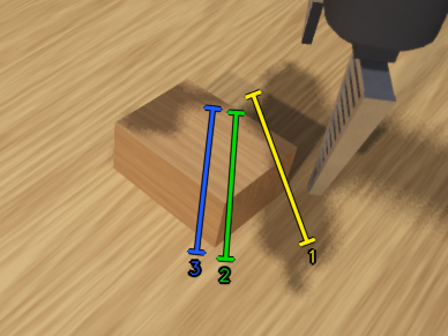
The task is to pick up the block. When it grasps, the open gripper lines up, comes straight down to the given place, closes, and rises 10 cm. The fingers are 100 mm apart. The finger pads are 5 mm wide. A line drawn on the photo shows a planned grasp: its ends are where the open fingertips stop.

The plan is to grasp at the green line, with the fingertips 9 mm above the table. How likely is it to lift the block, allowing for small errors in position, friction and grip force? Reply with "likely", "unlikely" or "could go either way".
unlikely
